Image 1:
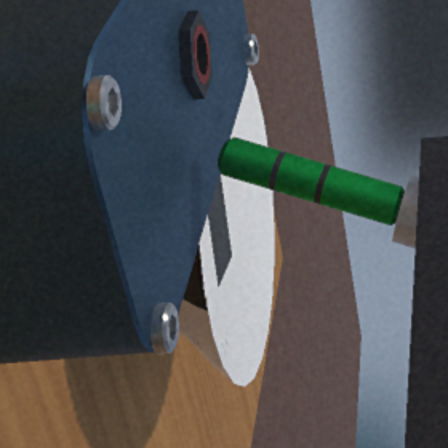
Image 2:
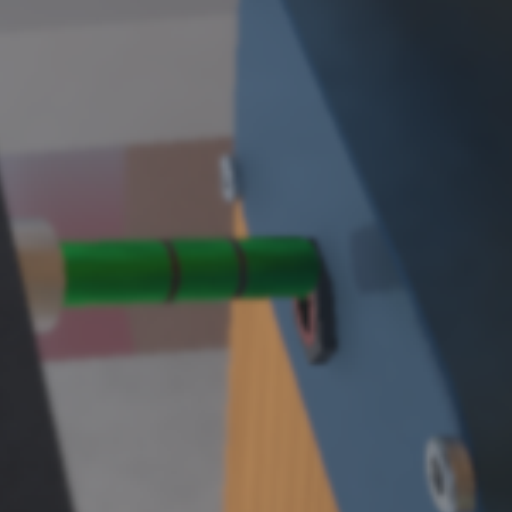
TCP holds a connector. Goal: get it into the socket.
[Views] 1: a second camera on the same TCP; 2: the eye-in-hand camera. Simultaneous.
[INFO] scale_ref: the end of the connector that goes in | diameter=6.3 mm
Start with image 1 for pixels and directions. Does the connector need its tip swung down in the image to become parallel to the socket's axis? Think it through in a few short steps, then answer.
Tip at (222, 154)
30 mm back along its center line: (402, 207)
If it were straight, that would be at (409, 139)
The difference has a component of 66.8 px down in the image
At about 6.39 px/mm, that's 66.8 / 6.39 = 10.5 mm
Its tail end leans asin(10.5 / 30) = 20° that way, so its tip points up in the image
Answer: Yes

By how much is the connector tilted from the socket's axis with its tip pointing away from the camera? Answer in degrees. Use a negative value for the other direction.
+3
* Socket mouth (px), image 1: (201, 54)
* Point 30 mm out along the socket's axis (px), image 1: (386, 38)
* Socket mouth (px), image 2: (303, 302)
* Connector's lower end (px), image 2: (308, 266)
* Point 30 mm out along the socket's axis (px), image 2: (36, 322)
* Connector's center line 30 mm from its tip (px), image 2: (40, 274)
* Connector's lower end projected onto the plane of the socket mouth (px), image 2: (332, 264)
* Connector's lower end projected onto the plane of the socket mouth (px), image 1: (207, 155)
